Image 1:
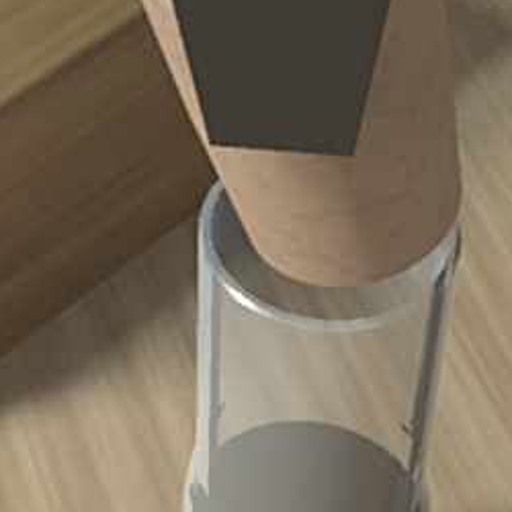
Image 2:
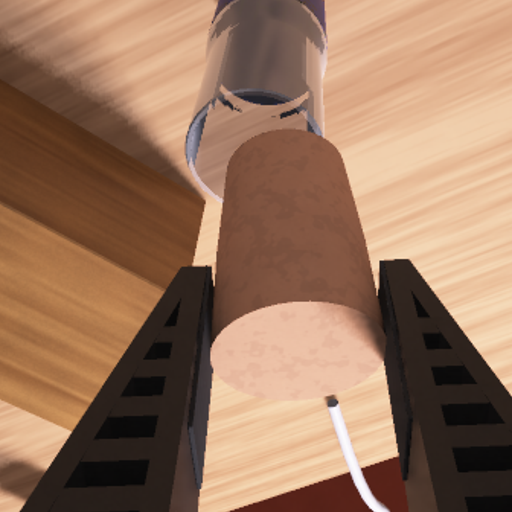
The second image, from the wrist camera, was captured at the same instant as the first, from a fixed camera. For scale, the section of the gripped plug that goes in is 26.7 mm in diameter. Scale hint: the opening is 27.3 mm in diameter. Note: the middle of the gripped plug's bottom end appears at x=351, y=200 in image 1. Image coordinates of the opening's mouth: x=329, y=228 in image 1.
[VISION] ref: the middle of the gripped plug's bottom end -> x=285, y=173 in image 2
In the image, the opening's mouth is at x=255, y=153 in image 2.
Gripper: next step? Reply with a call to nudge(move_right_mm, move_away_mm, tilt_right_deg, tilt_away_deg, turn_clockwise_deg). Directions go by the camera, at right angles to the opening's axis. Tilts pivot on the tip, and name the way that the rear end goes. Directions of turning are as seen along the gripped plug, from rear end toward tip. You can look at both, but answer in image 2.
nudge(-6.6, 2.9, -5, -13, 0)
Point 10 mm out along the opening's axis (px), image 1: x=334, y=167
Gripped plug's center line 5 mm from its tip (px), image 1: x=343, y=169
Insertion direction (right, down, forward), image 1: [0.05, 0.71, 0.71]
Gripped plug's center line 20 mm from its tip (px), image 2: x=291, y=251
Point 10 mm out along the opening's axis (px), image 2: x=252, y=177
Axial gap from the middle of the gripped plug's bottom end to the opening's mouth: 12 mm
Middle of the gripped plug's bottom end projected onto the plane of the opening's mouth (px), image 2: x=287, y=144
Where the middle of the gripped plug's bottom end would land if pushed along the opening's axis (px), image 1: x=344, y=275

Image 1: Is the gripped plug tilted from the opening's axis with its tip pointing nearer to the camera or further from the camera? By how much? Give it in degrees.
3.9 degrees further

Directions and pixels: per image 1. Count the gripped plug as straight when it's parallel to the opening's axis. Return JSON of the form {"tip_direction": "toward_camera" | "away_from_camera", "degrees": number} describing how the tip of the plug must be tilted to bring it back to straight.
{"tip_direction": "toward_camera", "degrees": 3.9}
